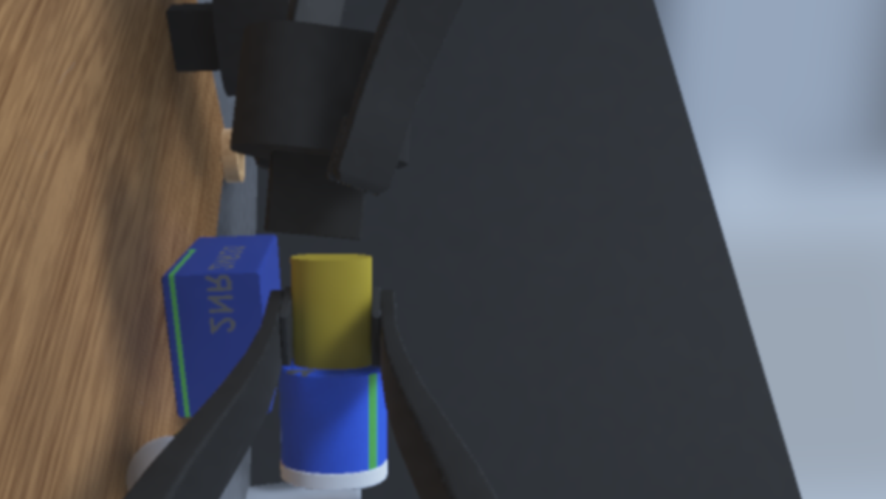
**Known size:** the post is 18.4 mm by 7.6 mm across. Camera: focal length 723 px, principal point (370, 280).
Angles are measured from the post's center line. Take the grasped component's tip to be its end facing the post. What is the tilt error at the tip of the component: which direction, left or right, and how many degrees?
Left, 5.9°

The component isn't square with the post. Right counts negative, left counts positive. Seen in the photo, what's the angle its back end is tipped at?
-5.9°

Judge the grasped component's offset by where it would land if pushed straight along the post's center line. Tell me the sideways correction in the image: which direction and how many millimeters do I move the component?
Right, 4.5 mm

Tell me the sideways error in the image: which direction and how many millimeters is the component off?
Left, 4.5 mm

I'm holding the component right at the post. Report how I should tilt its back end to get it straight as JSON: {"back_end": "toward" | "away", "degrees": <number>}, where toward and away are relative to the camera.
{"back_end": "toward", "degrees": 9.6}

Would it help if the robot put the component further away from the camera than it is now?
No

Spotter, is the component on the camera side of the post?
No

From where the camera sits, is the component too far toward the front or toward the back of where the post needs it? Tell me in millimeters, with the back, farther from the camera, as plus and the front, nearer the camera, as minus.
+13.3 mm
